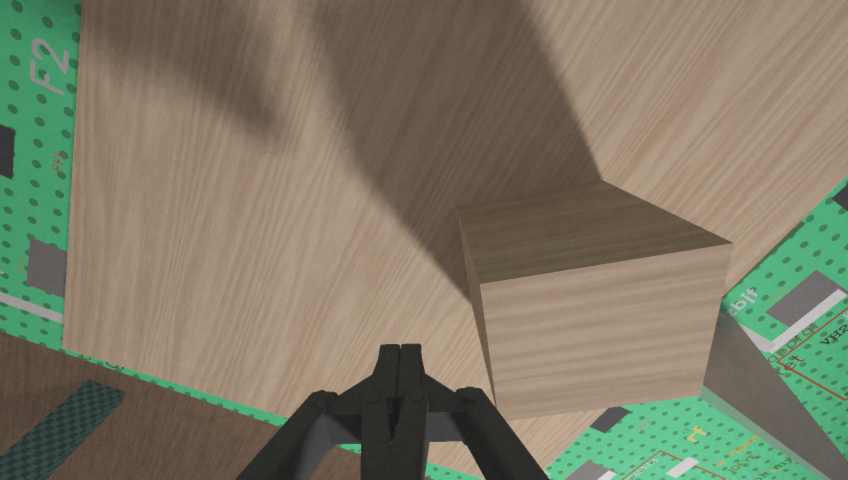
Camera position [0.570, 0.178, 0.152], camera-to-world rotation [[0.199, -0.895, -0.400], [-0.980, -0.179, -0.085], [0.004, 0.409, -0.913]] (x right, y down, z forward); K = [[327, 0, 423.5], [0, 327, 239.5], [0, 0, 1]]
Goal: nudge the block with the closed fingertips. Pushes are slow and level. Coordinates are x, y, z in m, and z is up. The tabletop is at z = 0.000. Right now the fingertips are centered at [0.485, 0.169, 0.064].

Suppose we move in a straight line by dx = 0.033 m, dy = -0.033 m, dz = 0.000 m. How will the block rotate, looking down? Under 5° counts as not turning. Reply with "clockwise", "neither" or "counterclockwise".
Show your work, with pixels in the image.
The push goes from [401, 359] to [521, 297].
In the image, it goes mostly right.
The center of mass is at [557, 285]. Projected to the push's height, it's at [589, 330].
The push's line passes above the center of mass.
Pushing right, above the center of mass, turns it clockwise.
Answer: clockwise
